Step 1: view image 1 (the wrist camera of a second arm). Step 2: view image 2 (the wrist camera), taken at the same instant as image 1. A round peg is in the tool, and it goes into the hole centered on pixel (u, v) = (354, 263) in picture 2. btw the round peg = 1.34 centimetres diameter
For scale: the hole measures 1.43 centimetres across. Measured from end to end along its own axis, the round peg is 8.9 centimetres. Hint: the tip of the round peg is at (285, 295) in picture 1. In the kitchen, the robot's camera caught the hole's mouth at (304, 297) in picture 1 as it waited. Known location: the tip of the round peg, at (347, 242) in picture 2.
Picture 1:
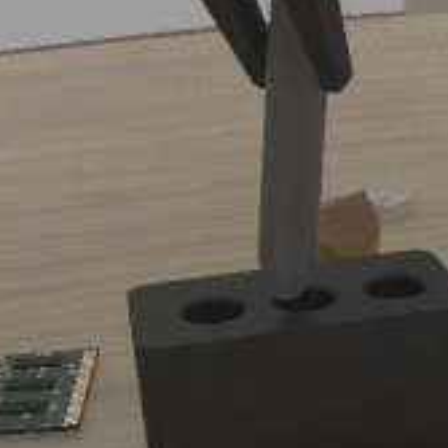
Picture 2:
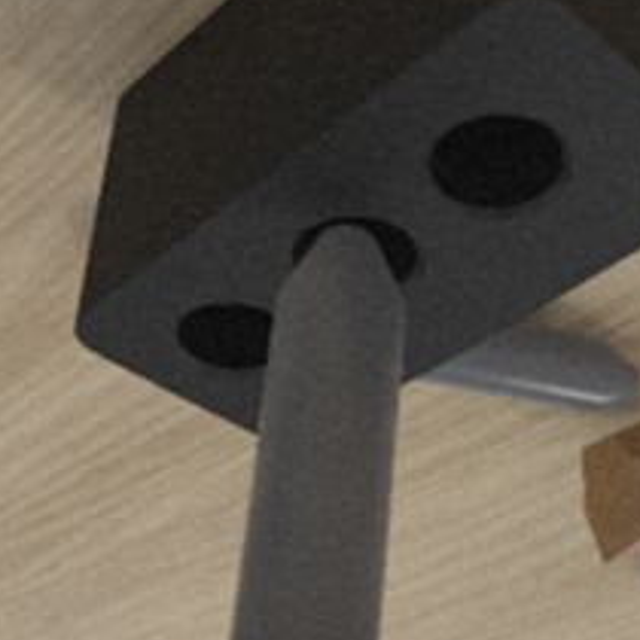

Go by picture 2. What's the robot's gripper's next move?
Tilt the round peg's rear end 4° right and 5° closer to the camera, pivoting on its leading end. Shift the round peg 1 mm right and 8 mm farther from the camera. Then slide it straight in.
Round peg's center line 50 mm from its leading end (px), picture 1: (297, 73)
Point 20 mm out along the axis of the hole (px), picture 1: (299, 214)
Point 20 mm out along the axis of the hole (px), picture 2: (353, 412)
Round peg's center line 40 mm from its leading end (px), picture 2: (309, 601)
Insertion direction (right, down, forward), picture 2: [0.05, -0.73, 0.68]
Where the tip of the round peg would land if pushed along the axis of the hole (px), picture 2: (348, 216)
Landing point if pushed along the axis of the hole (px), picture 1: (287, 310)
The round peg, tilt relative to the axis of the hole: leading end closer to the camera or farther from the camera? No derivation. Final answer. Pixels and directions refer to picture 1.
Closer
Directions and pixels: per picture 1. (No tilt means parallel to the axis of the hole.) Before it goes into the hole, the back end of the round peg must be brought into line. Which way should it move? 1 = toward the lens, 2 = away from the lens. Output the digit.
1
